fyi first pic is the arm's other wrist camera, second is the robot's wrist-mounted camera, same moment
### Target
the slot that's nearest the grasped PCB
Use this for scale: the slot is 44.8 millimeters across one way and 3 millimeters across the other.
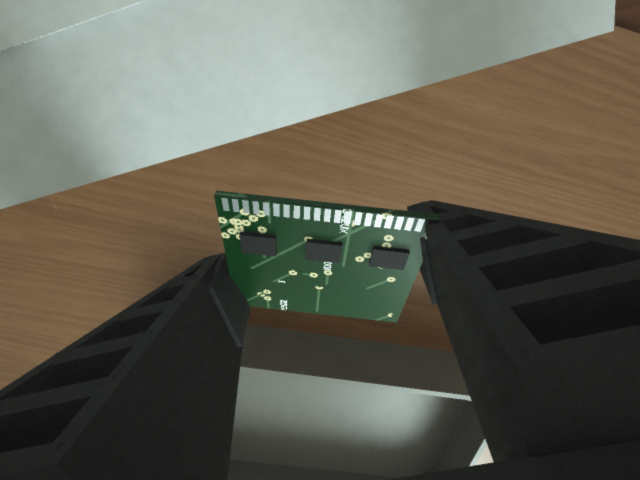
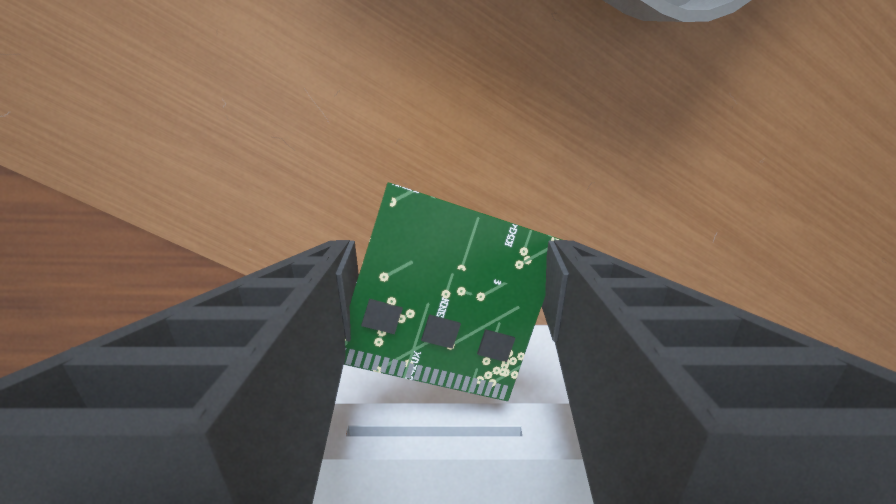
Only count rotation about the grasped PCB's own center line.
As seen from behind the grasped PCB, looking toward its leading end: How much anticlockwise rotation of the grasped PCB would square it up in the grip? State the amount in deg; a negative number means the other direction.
-11.6
